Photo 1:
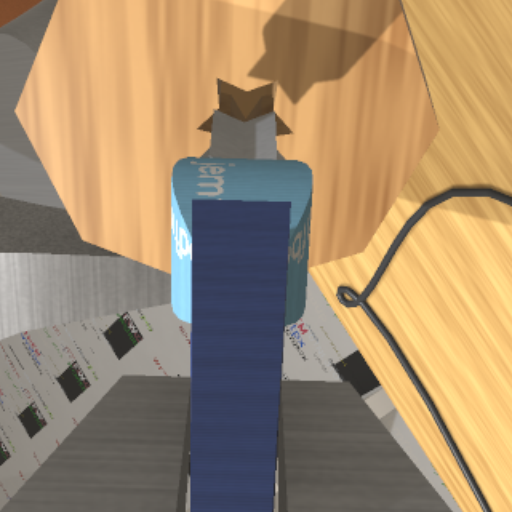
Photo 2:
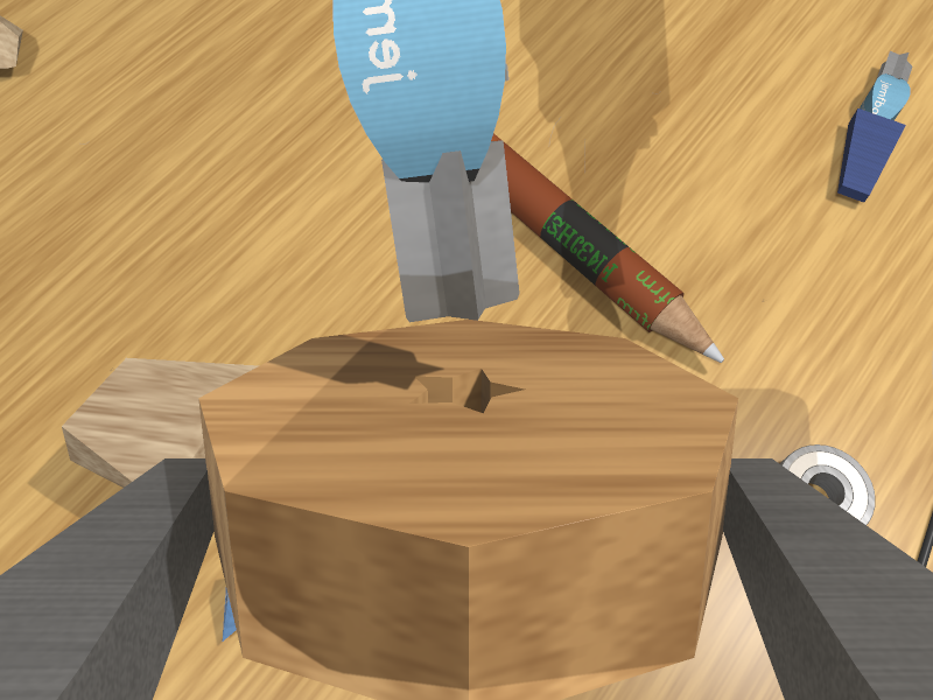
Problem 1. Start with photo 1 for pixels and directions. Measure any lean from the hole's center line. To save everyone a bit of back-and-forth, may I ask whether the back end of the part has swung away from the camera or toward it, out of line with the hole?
Toward
